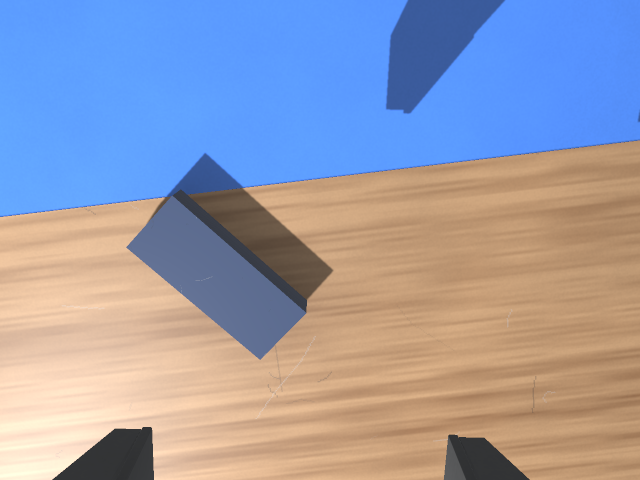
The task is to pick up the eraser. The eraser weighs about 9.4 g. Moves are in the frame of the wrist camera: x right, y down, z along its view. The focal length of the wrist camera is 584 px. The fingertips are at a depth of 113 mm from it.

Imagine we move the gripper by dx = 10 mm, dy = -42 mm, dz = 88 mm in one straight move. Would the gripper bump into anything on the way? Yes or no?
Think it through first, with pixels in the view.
Path of the gripper's tip: (299, 468) to (338, 247)
Height above the table: 74 mm to -21 mm
After 65 mm, a finger hits the eraser at (228, 266).
Answer: Yes

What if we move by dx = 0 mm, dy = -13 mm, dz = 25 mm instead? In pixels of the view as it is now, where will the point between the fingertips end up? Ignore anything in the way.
(303, 370)

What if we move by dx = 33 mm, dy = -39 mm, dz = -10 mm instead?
(484, 267)

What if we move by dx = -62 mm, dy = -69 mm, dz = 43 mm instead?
(72, 146)
